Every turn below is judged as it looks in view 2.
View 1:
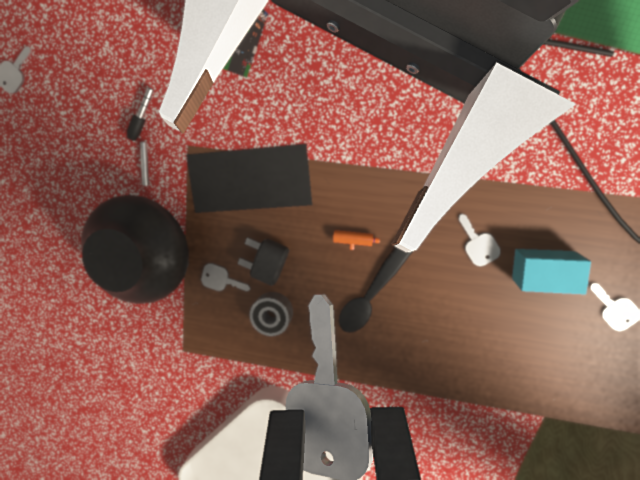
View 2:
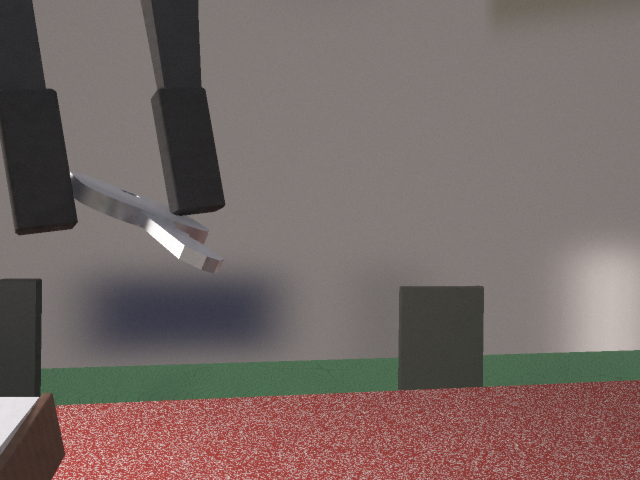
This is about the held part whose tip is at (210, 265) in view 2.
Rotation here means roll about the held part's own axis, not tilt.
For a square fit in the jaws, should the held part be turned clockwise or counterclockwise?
counterclockwise
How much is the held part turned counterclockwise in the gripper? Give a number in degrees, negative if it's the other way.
-27
